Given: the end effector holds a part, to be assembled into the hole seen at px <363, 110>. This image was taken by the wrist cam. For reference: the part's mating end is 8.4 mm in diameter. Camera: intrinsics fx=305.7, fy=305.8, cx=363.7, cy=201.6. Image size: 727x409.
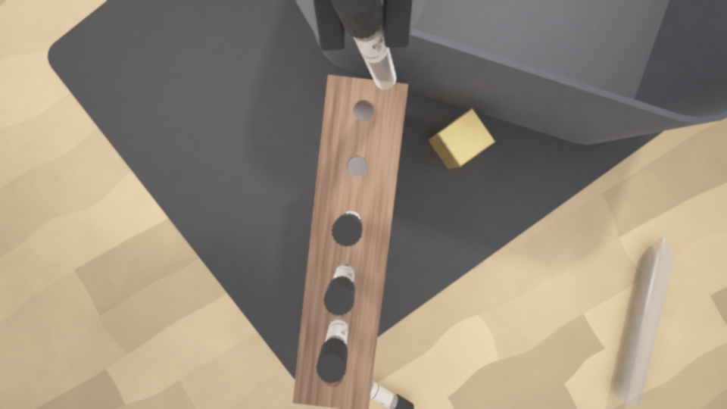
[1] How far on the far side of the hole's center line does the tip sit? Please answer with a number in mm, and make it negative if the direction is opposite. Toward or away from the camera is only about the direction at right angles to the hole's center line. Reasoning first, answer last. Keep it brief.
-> Tip at (385, 79), hole at (363, 110)
Gap along the axis ≈ 9.3 mm
Pushed straight in, it lands at (384, 87)
Its miss has a component of 25.4 px farther from the camera
Scale that way ≈ 2.38 px/mm
Offset = 25.4 / 2.38 = 10.7 mm
=> 10.7
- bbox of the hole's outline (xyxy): [353, 99, 374, 121]
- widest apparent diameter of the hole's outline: 21 px
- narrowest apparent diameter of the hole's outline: 21 px
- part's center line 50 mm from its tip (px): (359, 6)
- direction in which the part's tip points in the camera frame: [0.19, -0.05, 0.98]
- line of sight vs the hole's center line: 14°
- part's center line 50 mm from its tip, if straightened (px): (400, 5)
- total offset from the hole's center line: 13.2 mm
